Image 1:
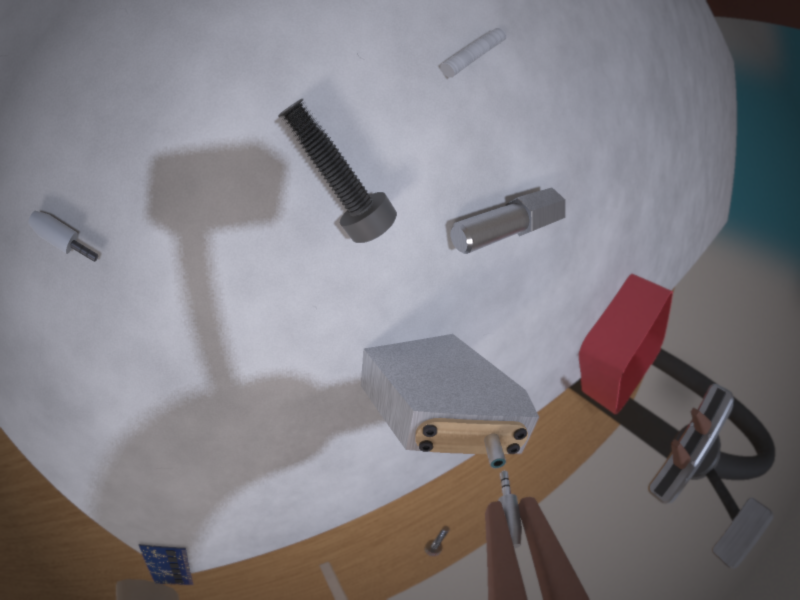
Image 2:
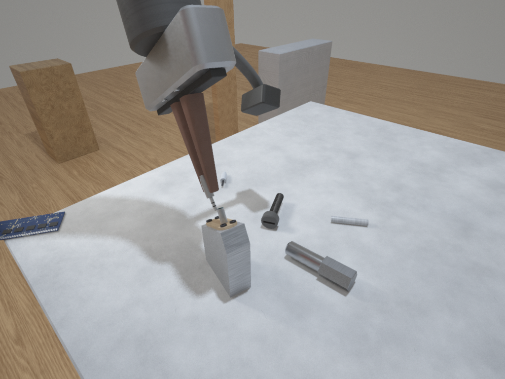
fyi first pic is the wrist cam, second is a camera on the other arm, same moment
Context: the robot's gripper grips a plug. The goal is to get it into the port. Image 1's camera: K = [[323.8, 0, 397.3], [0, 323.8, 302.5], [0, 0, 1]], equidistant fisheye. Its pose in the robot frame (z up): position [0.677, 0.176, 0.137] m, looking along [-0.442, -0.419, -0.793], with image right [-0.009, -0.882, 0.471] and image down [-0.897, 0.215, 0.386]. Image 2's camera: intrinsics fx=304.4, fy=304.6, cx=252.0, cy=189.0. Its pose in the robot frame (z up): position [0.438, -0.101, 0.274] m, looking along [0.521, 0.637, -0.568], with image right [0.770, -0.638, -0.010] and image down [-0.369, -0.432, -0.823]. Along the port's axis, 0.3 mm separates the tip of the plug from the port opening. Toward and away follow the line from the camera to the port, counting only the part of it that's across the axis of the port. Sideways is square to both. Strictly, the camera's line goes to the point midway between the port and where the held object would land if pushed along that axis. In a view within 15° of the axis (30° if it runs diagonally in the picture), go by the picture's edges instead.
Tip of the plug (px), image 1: (503,472)
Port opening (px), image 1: (498,463)
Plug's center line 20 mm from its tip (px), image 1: (509,510)
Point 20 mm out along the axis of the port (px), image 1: (508,501)
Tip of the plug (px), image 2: (216,210)
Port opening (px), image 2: (220,208)
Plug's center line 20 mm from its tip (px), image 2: (208,191)
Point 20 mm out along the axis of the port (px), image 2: (214,189)
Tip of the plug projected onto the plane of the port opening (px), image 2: (216,210)
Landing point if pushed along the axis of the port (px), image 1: (503,471)

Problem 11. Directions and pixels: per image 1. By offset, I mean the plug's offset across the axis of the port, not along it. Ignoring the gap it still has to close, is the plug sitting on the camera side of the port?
No

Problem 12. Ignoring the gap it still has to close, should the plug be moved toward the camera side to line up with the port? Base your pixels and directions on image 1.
Yes

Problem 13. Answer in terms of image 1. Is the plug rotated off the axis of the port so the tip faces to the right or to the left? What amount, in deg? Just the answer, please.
5 deg right

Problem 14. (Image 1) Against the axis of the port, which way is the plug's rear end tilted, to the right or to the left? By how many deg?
5 deg left

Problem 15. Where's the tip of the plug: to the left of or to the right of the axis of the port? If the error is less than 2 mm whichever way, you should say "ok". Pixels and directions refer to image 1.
ok

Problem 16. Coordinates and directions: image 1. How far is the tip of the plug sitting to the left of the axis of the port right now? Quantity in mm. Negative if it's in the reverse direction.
-1

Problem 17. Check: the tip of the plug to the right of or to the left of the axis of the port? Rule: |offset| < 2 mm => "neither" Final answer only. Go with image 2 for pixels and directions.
Left

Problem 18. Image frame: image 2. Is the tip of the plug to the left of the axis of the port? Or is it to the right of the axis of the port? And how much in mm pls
4 mm left
